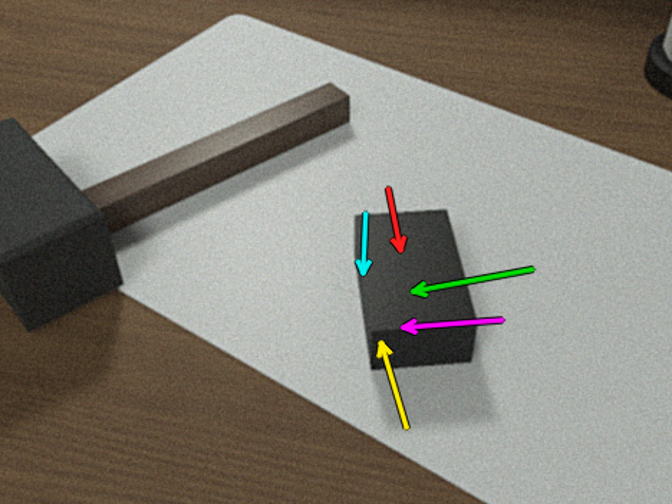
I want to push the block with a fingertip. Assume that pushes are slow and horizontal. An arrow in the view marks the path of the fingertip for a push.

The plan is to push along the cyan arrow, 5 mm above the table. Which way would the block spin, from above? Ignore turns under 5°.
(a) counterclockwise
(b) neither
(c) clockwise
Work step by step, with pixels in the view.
The push goes from (365, 213) to (363, 273).
In the view, it goes mostly down.
The center of mass is at (410, 286). Projected to the push's height, it's at (409, 299).
The push's line passes left of the center of mass.
Pushing down, left of the center of mass, turns it counterclockwise.
Answer: a
